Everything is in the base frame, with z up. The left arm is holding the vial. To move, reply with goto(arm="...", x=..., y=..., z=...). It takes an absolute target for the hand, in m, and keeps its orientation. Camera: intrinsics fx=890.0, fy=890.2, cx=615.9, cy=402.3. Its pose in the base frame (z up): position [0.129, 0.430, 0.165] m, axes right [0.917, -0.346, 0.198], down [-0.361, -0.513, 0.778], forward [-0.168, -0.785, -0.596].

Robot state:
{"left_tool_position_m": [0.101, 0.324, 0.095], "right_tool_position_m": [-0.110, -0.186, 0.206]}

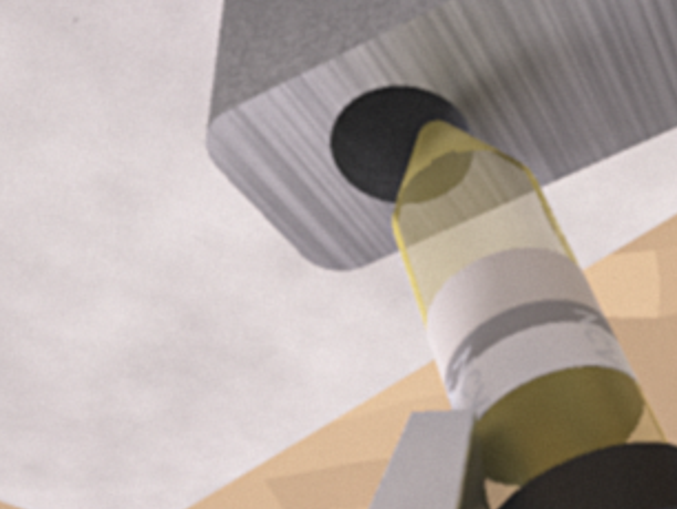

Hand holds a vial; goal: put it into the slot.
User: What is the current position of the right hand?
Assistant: [-0.110, -0.186, 0.206]
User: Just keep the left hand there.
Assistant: goto(arm="left", x=0.101, y=0.324, z=0.095)
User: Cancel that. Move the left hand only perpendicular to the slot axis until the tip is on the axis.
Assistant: goto(arm="left", x=0.093, y=0.323, z=0.095)
